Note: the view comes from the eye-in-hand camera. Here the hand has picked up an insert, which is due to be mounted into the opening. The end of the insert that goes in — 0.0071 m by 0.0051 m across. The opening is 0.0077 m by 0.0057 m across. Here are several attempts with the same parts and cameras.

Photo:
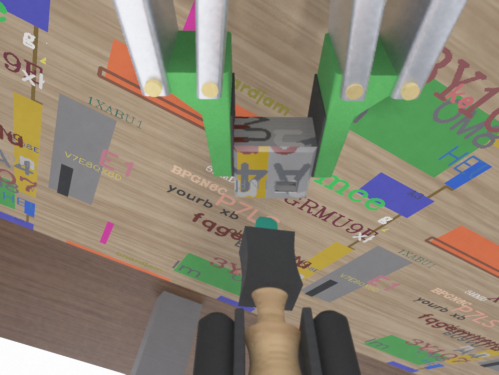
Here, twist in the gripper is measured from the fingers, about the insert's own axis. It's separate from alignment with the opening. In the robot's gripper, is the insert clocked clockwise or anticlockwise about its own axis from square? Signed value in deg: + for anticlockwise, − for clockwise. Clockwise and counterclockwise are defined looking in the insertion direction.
-10

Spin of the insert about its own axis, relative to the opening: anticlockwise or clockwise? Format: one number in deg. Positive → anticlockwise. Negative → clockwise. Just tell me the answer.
-9

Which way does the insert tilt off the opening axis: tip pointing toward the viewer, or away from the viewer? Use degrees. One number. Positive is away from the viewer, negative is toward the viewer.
11

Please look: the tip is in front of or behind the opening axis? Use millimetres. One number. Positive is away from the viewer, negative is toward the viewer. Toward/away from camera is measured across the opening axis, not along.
1.8
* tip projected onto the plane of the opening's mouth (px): (263, 191)
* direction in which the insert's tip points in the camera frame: [-0.01, -0.62, 0.78]

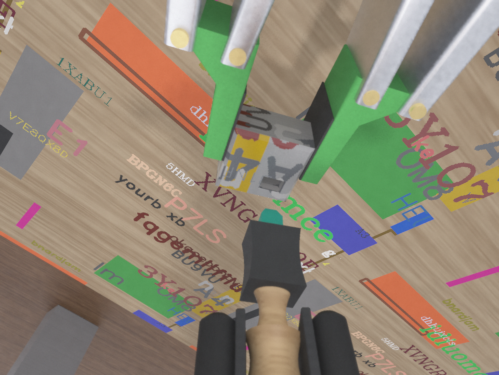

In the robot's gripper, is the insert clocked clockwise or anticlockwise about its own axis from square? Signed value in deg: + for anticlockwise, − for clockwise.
-13

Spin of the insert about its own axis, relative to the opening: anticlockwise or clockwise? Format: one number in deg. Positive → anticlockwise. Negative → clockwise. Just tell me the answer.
4

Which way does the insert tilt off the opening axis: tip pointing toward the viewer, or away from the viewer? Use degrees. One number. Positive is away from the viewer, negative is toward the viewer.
0

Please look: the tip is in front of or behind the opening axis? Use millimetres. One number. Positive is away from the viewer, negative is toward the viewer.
2.0
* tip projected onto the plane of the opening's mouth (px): (269, 189)
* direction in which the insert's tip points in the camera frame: [0.02, -0.70, 0.72]

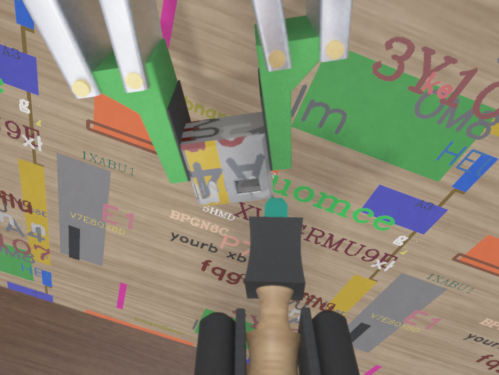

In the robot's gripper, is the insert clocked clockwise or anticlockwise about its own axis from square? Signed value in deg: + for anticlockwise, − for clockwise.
3

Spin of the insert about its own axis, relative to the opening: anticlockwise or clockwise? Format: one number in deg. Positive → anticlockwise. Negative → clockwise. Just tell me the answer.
-5

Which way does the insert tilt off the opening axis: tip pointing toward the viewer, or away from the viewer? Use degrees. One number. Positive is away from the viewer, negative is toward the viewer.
-14
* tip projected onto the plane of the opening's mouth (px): (274, 185)
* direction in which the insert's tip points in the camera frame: [0.06, -0.80, 0.60]

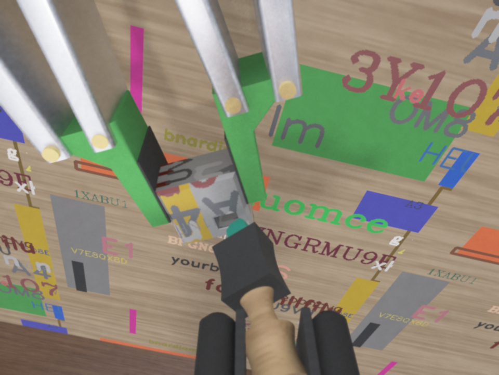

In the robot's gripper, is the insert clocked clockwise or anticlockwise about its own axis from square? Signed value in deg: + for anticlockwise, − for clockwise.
30

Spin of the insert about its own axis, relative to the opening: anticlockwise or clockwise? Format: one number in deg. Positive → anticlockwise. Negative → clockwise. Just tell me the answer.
16

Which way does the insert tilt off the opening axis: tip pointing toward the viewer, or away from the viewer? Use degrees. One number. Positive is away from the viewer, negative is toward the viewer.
1

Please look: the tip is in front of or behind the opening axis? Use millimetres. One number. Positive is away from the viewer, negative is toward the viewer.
-1.3
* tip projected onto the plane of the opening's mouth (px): (236, 217)
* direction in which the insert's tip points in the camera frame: [-0.21, -0.60, 0.77]

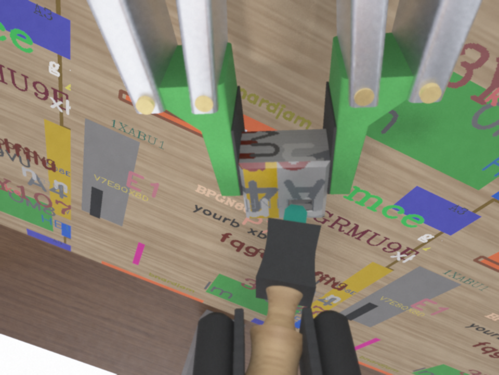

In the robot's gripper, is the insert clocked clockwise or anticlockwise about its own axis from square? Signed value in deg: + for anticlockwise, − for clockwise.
1

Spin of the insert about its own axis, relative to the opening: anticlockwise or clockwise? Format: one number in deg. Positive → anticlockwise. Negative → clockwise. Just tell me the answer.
-4

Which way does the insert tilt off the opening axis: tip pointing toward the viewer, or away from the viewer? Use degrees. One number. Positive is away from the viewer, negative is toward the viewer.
0
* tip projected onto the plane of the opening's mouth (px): (296, 205)
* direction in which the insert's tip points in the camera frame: [0.20, -0.73, 0.65]
